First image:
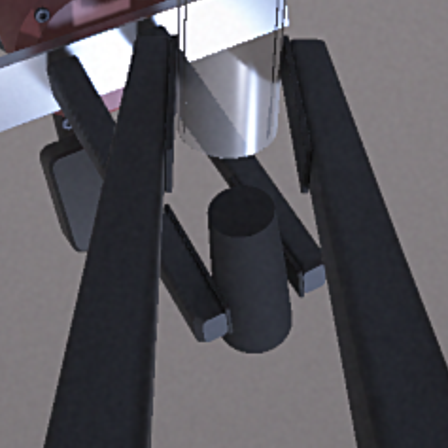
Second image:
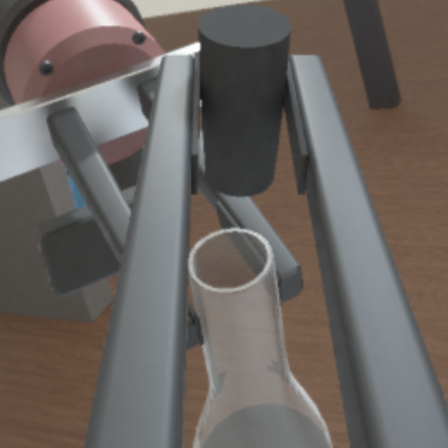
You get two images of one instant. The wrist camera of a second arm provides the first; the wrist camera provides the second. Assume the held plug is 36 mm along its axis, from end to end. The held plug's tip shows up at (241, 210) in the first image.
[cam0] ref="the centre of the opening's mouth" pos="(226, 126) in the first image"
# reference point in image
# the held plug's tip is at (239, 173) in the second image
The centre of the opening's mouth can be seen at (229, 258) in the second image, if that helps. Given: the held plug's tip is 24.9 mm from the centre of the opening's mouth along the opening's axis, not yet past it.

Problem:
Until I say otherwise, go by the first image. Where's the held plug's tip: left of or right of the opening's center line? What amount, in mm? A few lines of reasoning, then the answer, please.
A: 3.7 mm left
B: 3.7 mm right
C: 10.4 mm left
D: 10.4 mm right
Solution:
Tip at (241, 210), opening at (226, 126)
Gap along the axis ≈ 24.9 mm
Pushed straight in, it lands at (245, 115)
Its miss has a component of 18.6 px right
Scale that way ≈ 5.02 px/mm
Offset = 18.6 / 5.02 = 3.7 mm
So: B
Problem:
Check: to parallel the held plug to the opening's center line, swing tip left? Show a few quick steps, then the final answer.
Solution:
Tip at (241, 210)
30 mm back along its center line: (252, 303)
If it were straight, that would be at (236, 311)
The difference has a component of 16.3 px right
At about 4.33 px/mm, that's 16.3 / 4.33 = 3.8 mm
Its back end leans asin(3.8 / 30) = 7° that way, so its tip points left
So: no
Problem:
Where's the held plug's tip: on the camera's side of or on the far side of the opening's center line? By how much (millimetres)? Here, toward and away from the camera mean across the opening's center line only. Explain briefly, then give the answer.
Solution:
The first image: tip at (241, 210), opening at (226, 126)
The second image: tip at (239, 173), opening at (229, 258)
Let g be the gap along the axis, d the offset away from the first image's camera, and s the offset to the right in the first image
s ≈ 3.7 mm
In the first image it looks 17.5 mm out along the axis: 0.8 g - 0.6 d + 0.01 s = 17.5
In the second image it looks 5.0 mm across the axis (right is positive): 0.39 d + 0.92 s = 5.0
Solving: g = 24.9 mm, d = 4.1 mm
So: 4.1 mm to the far side
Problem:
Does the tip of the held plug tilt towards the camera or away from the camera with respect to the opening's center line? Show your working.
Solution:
Tip at (241, 210)
30 mm back along its center line: (252, 303)
If it were straight, that would be at (236, 311)
The difference has a component of 7.7 px away from the camera
At about 3.54 px/mm, that's 7.7 / 3.54 = 2.2 mm
Its back end leans asin(2.2 / 30) = 4° that way, so its tip points towards the camera
So: towards
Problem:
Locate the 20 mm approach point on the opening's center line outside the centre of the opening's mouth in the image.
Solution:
(223, 204)
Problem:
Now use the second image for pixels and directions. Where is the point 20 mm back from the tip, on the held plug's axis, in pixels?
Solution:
(242, 93)
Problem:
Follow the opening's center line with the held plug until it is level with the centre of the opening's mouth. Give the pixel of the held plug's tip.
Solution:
(252, 261)
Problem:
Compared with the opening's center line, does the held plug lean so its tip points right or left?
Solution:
left
